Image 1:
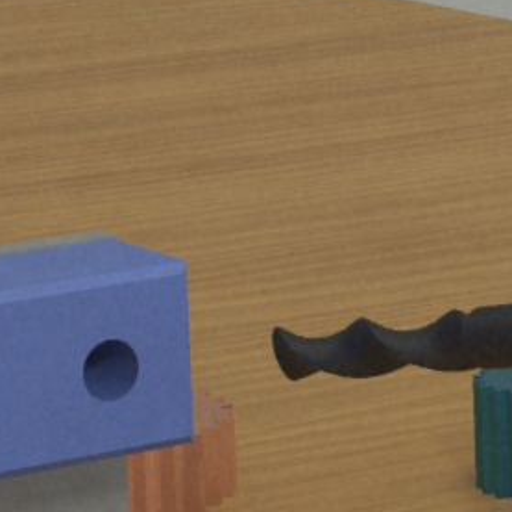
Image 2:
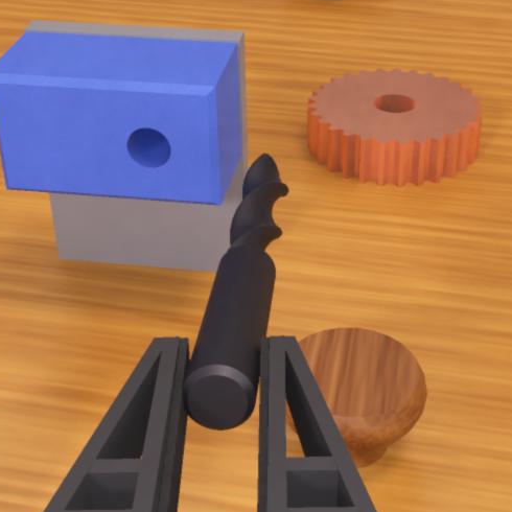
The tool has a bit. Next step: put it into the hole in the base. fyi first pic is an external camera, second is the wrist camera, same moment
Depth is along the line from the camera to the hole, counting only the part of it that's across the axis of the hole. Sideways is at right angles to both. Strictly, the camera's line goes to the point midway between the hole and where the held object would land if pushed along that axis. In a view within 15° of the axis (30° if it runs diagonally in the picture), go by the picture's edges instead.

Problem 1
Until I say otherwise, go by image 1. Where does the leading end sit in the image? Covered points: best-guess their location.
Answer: [285, 353]
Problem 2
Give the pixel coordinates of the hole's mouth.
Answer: [110, 370]
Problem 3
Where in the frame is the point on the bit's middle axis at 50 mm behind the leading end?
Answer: [470, 339]
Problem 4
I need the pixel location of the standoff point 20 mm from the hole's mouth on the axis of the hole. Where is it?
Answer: [170, 392]
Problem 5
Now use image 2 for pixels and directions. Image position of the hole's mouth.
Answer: [148, 148]
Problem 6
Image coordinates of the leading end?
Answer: [269, 174]
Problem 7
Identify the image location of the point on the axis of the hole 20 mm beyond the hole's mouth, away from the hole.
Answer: [124, 191]
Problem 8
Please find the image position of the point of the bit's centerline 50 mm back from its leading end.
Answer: [249, 262]
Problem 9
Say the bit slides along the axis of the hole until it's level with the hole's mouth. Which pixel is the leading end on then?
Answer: [274, 158]
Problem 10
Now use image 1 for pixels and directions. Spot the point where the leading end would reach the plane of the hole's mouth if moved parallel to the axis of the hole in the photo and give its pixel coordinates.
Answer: [264, 346]
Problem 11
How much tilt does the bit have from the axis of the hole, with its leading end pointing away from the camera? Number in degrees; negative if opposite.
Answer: 0
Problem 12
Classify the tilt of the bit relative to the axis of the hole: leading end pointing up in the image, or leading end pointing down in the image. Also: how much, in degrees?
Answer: Down, 13°
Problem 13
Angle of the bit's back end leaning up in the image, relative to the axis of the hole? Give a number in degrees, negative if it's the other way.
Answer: 13
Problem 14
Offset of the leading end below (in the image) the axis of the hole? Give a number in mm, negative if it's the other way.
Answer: -12.0
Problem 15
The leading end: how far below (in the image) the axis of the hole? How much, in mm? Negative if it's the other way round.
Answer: -12.0
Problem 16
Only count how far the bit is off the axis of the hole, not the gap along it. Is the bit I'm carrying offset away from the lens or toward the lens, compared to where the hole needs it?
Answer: It's offset away from the lens.
